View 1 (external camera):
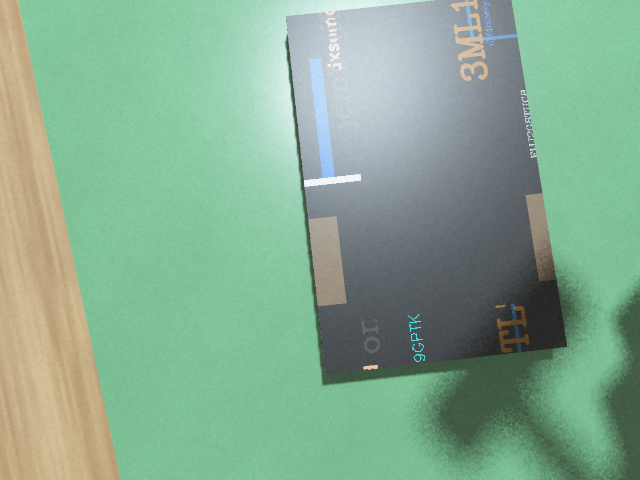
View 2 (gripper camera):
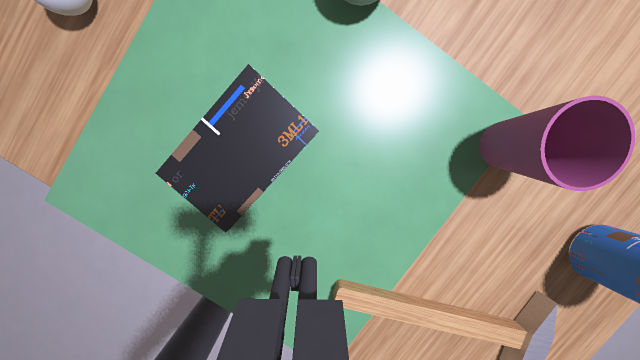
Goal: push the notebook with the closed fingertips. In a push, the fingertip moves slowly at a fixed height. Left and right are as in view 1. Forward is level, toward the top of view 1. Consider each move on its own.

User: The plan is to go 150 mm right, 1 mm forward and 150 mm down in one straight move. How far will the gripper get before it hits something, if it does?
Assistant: About 181 mm

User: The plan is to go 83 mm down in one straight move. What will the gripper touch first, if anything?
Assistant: Nothing

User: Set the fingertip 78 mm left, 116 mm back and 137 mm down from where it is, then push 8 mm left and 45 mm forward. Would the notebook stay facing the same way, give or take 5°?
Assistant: Yes
